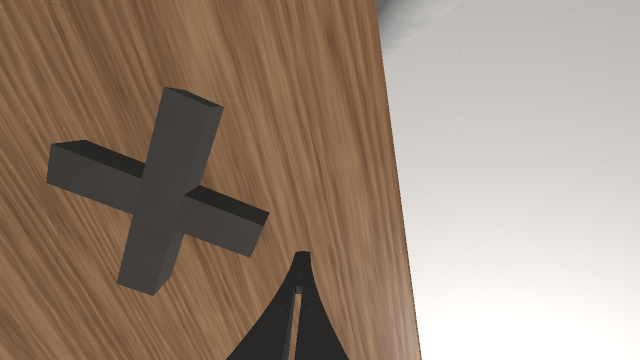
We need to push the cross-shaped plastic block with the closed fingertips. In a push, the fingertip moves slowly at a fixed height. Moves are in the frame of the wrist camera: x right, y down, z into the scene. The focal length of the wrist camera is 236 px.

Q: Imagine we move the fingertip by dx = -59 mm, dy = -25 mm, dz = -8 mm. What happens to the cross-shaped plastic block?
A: It slides along with almost no turn.

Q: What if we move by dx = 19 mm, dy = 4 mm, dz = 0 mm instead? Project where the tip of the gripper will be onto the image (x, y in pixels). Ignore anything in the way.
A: (330, 260)
